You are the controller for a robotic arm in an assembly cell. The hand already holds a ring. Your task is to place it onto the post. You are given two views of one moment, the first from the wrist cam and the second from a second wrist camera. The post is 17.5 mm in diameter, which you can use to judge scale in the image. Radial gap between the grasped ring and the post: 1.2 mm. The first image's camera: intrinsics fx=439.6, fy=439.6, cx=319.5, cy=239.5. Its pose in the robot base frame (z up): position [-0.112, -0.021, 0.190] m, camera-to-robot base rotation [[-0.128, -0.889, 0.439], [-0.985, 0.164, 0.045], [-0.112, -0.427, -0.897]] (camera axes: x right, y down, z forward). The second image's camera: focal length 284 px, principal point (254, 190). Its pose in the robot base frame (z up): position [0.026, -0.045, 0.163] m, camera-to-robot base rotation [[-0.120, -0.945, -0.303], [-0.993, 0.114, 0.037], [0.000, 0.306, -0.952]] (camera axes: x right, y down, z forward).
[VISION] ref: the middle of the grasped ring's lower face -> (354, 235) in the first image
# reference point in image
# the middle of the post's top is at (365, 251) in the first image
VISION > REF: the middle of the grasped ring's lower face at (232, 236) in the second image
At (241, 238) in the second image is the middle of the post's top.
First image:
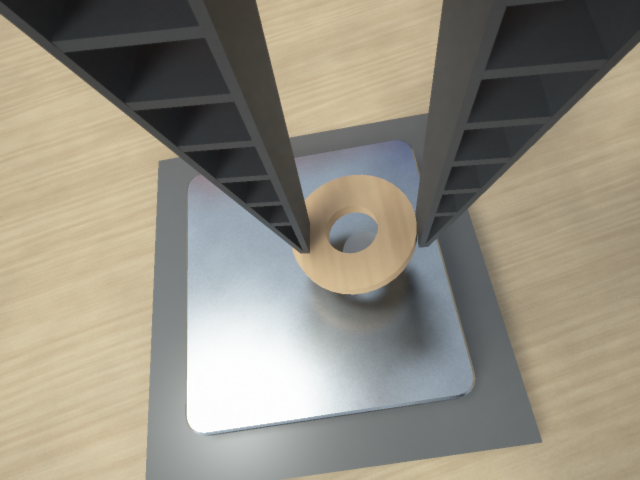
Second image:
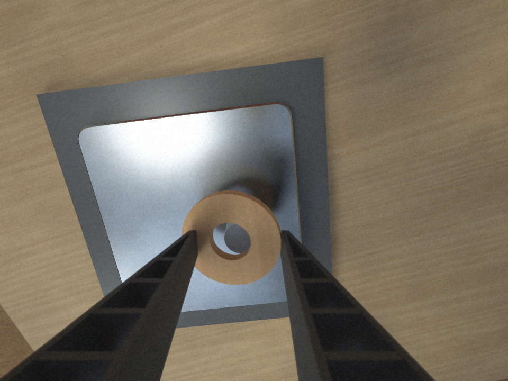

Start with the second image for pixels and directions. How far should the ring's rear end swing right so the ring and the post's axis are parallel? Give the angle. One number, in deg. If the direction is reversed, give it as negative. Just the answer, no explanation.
8
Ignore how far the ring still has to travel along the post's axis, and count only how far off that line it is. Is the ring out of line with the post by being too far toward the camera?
Yes
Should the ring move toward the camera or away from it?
away
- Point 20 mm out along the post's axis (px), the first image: (363, 228)
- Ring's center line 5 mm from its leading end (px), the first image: (351, 229)
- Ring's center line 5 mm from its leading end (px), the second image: (230, 241)
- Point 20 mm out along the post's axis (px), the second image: (239, 259)
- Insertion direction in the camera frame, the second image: [0.00, -0.31, 0.95]
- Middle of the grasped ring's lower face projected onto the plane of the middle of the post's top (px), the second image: (233, 231)
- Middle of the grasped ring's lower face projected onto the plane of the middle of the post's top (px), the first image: (354, 241)
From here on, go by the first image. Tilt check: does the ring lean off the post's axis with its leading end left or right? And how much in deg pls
8° right
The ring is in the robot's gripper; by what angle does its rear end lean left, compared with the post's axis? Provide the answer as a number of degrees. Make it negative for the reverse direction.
8
